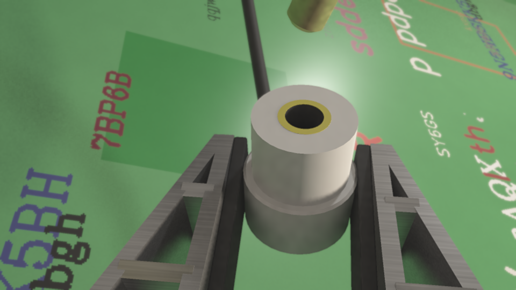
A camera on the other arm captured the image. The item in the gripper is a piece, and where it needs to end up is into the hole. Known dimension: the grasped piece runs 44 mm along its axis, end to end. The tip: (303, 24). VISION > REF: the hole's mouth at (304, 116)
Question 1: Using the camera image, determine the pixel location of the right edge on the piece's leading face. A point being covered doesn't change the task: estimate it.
(315, 29)
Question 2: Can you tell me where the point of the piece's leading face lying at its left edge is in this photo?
(290, 18)
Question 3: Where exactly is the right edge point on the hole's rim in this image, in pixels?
(324, 117)
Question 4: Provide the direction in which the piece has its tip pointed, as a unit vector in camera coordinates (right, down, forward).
[-0.35, 0.66, 0.66]
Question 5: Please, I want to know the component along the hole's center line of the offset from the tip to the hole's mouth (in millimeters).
16.1
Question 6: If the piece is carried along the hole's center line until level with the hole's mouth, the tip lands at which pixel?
(297, 114)
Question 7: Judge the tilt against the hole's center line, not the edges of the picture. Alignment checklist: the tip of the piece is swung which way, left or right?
left
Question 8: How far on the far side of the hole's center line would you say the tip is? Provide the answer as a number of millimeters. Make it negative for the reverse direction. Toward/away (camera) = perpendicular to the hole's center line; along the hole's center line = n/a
0.3
